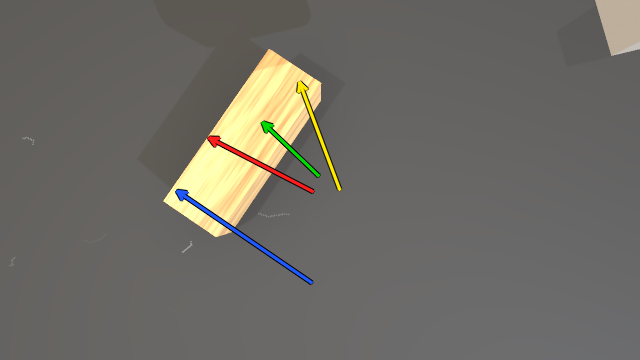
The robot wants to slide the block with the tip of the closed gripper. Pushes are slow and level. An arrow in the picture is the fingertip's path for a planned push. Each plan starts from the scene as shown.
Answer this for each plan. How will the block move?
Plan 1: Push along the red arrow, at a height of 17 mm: It slides, and turns clockwise by about 45° (seen from above).
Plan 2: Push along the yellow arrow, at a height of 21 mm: It slides, and turns counterclockwise by about 30° (seen from above).
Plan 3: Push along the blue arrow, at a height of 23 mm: It slides, and turns clockwise by about 40° (seen from above).
